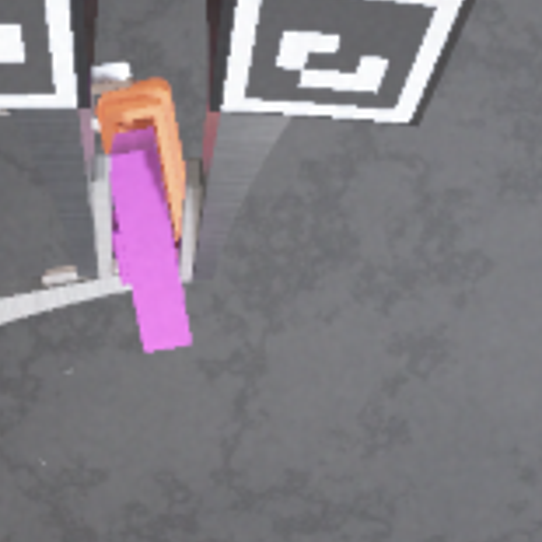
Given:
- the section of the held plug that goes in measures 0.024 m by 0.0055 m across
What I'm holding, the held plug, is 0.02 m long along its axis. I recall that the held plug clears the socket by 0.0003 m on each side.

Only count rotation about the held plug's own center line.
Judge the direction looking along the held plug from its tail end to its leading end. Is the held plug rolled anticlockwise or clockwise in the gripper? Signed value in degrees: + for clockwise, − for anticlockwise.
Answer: -12
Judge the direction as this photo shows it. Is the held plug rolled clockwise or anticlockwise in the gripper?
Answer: anticlockwise
